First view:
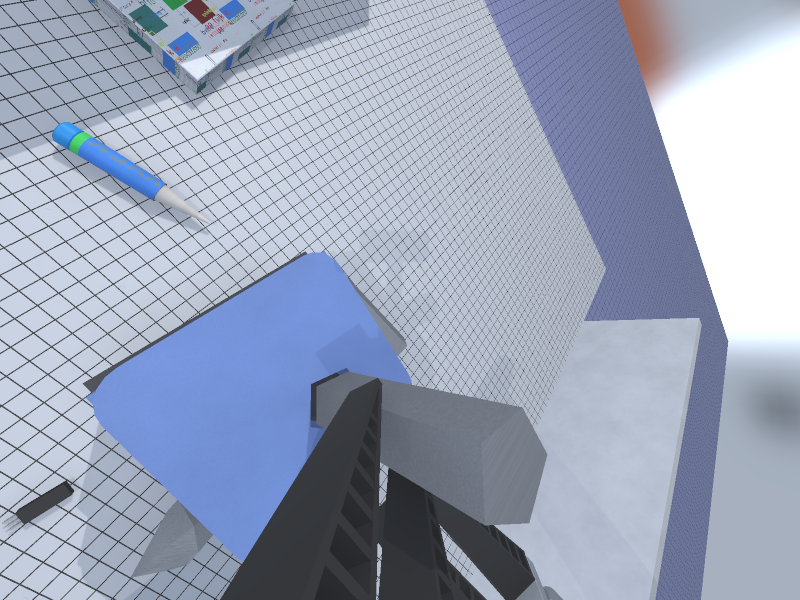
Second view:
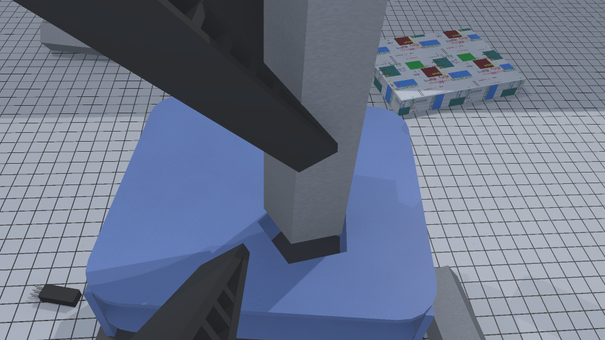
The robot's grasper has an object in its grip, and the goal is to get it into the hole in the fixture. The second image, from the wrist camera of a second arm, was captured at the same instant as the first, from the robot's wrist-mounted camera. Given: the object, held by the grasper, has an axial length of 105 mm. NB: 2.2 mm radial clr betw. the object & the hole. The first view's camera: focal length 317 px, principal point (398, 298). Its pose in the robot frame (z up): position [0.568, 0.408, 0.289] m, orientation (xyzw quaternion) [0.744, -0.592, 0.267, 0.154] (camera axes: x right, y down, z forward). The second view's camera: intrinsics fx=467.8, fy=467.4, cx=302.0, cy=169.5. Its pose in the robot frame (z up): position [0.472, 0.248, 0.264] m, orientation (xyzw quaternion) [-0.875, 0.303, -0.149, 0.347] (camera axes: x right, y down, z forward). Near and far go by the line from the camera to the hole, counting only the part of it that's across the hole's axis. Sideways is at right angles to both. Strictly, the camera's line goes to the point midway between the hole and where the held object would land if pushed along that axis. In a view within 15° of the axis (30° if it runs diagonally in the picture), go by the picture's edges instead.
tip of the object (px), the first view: (339, 401)
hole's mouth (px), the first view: (337, 401)
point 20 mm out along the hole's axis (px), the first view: (354, 408)
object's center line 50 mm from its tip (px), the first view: (393, 422)
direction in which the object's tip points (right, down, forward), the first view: [-0.58, 0.09, 0.81]
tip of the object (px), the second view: (306, 211)
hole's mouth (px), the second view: (306, 225)
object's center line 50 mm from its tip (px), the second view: (317, 102)
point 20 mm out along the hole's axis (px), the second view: (309, 189)
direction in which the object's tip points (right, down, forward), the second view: [-0.06, 0.70, 0.71]
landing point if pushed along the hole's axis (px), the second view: (305, 221)
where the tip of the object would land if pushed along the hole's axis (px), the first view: (335, 399)

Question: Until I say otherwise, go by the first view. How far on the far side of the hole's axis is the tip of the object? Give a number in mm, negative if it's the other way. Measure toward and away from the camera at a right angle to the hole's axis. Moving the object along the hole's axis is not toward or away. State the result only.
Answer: -1.7

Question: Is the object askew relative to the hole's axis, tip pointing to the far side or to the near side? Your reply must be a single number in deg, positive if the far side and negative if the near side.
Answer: 0

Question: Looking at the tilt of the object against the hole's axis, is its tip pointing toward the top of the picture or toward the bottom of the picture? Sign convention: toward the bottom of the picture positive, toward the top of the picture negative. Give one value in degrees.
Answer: 0
